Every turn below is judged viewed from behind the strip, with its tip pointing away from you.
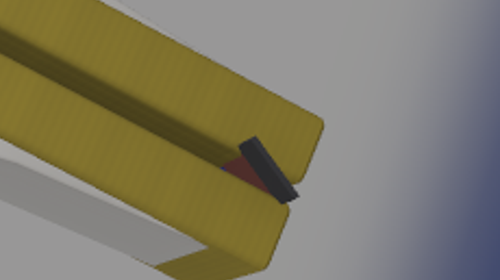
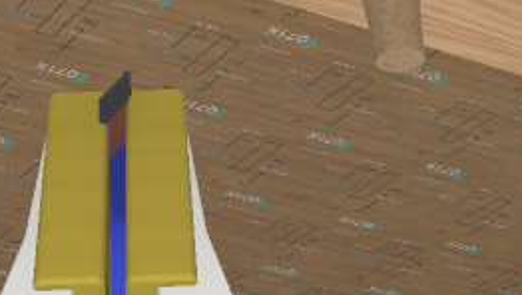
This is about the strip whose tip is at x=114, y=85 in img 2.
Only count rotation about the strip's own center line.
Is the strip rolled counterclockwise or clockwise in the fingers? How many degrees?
Counterclockwise, 28°

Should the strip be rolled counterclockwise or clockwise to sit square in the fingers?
Clockwise
